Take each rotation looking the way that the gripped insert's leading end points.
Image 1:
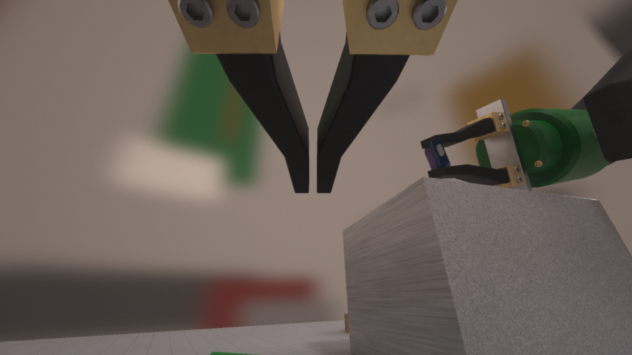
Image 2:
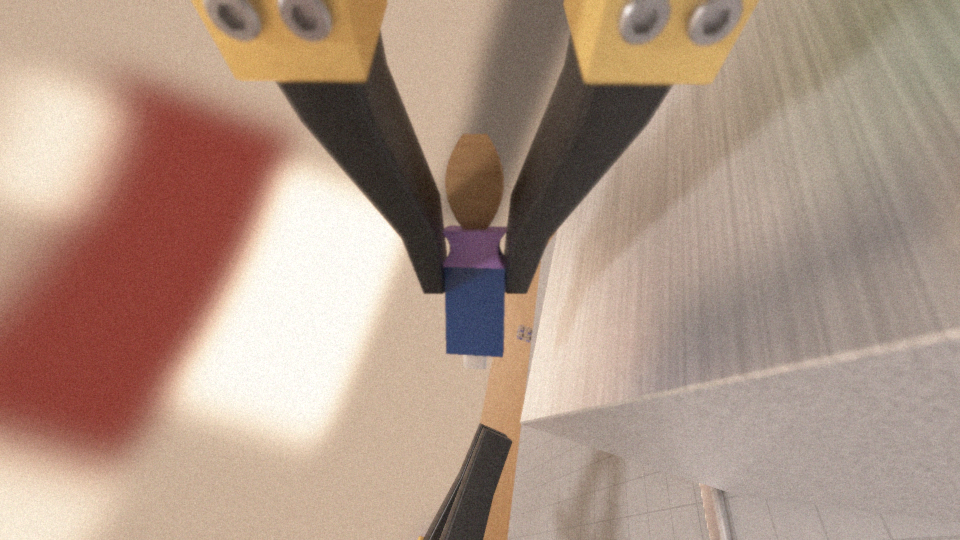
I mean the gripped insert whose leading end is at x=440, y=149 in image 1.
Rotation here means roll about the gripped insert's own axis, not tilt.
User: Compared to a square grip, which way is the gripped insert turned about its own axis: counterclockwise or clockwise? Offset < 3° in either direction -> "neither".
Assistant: clockwise
